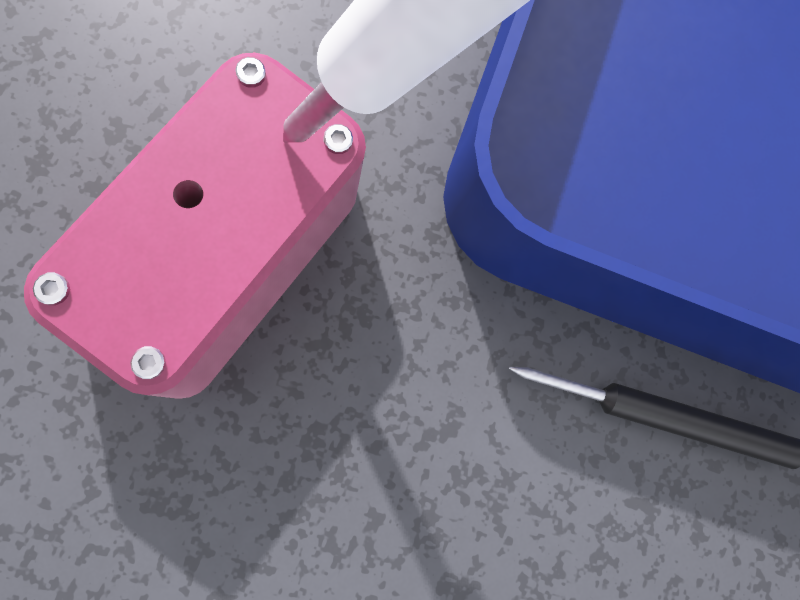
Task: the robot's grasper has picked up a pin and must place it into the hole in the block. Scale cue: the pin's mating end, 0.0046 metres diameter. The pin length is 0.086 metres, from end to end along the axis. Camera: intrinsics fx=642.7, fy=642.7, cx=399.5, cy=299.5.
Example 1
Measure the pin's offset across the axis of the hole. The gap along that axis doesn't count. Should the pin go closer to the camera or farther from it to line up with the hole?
Closer
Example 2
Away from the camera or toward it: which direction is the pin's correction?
Toward the camera.
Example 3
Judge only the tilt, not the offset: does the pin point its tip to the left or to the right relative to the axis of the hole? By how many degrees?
16° left
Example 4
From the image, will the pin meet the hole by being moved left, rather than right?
Yes
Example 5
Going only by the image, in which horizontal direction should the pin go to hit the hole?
Leftward
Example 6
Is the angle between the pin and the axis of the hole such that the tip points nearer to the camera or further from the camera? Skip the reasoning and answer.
Further
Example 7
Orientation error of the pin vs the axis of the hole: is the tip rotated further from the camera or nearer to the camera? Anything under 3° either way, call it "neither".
Further
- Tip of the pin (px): [284, 140]
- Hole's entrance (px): [188, 194]
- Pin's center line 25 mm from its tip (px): [338, 89]
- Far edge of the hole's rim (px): [184, 180]
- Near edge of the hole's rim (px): [192, 207]
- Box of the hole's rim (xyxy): [172, 180, 203, 208]
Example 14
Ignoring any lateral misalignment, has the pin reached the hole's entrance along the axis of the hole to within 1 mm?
Yes
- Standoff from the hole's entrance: 0.3 mm
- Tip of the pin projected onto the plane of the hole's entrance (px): [284, 141]
